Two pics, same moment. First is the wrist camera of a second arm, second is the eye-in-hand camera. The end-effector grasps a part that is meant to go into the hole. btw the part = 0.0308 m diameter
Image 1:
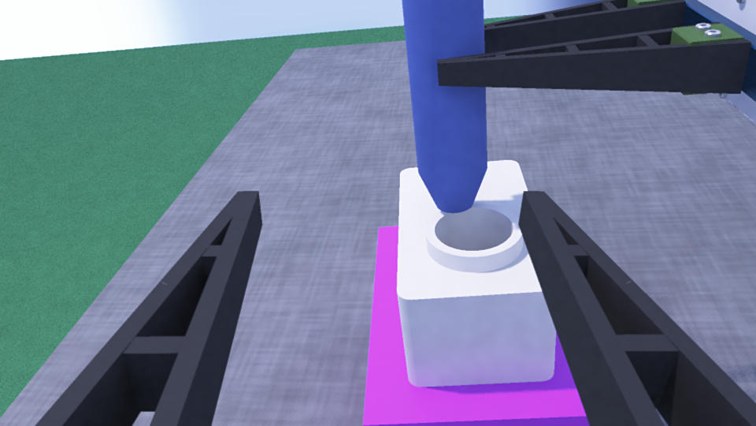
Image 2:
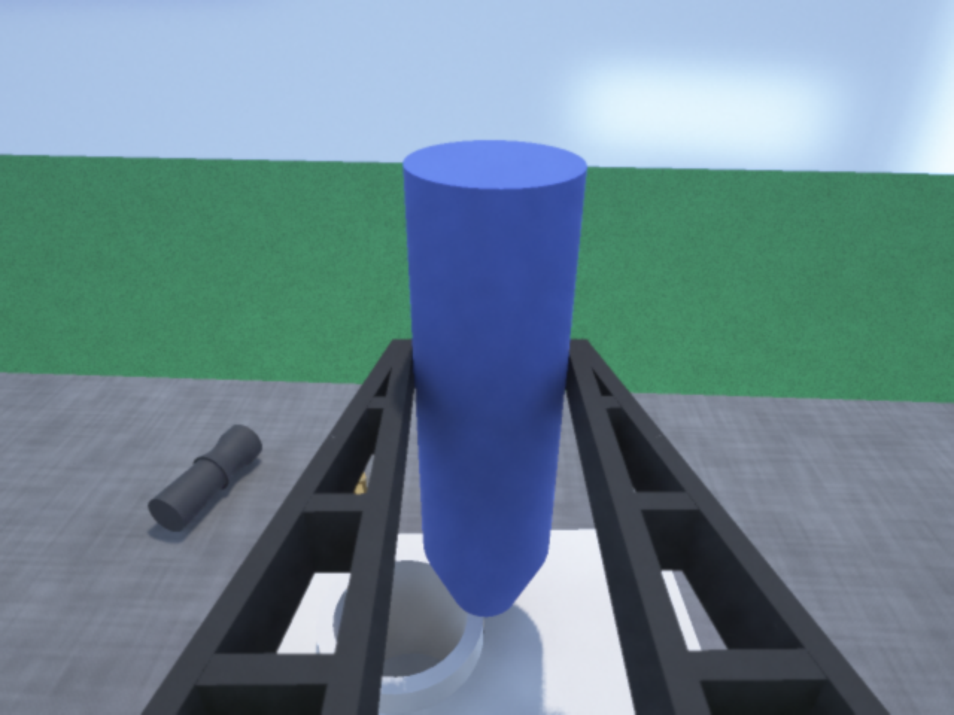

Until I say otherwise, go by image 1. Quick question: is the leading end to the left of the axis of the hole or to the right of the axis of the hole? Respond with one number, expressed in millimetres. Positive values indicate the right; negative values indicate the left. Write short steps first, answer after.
Leading end at (454, 203), hole at (473, 228)
Gap along the axis ≈ 0.1 mm
Pushed straight in, it lands at (454, 203)
Its miss has a component of 17.5 px to the left
Scale that way ≈ 2.27 px/mm
Offset = 17.5 / 2.27 = 7.7 mm
Final answer: -7.7
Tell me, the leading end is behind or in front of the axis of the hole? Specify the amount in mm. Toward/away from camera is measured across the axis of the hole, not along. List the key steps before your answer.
Image 1: leading end at (454, 203), hole at (473, 228)
Image 2: leading end at (484, 588), hole at (400, 613)
Let g be the gap along the axis, d the offset away from image 1's camera, and s the offset to the right in image 1
s ≈ -7.7 mm
In image 1 it looks 11.7 mm out along the axis: 0.83 g + 0.56 d + 0.01 s = 11.7
In image 2 it looks 22.0 mm across the axis (right is positive): 0.98 d - 0.18 s = 22.0
Solving: g = 0.0 mm, d = 21.0 mm
Final answer: Behind, 21.0 mm
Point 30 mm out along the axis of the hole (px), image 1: (470, 166)
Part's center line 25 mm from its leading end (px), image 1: (451, 154)
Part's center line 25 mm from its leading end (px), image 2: (486, 519)
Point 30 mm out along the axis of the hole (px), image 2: (393, 528)
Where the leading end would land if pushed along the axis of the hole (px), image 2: (484, 588)
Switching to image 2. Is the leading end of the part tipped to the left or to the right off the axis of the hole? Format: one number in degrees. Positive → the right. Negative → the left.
0
